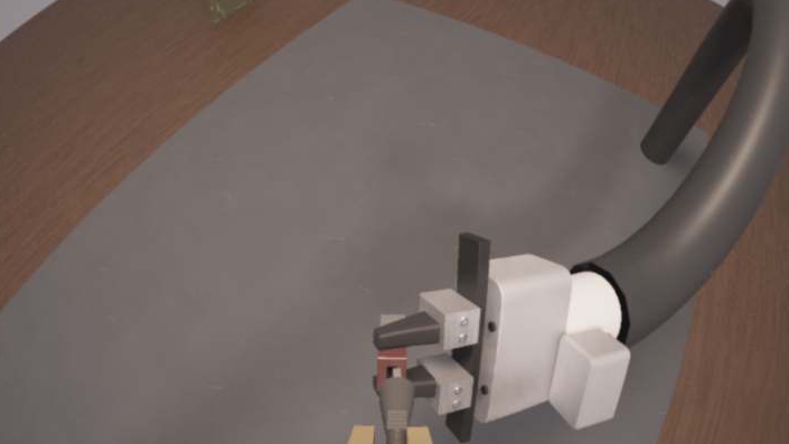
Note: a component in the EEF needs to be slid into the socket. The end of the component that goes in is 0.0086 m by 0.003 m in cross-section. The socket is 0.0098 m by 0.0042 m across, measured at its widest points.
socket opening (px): [391, 375]
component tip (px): [396, 376]
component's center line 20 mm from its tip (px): [396, 403]
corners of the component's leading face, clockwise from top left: [393, 368], [400, 368], [400, 384], [393, 384]
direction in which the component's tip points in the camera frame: [0.04, -0.04, 1.00]
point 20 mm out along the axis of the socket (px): [390, 403]
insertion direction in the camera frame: [0.04, -0.04, 1.00]

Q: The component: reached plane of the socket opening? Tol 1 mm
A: yes
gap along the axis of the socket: 0.6 mm
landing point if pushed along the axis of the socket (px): [396, 375]
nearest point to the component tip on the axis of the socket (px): [391, 376]

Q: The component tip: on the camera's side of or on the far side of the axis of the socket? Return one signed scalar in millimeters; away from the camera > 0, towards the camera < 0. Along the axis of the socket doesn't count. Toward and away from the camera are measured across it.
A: 0.0

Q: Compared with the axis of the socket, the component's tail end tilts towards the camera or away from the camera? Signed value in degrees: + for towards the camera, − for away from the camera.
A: 0
